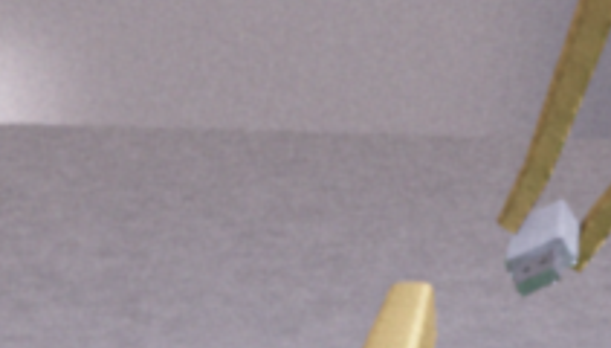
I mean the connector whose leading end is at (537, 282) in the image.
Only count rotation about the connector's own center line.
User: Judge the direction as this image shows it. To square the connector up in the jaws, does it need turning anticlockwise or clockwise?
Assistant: Anticlockwise
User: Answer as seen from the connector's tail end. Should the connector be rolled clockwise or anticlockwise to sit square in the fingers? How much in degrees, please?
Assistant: 29° clockwise
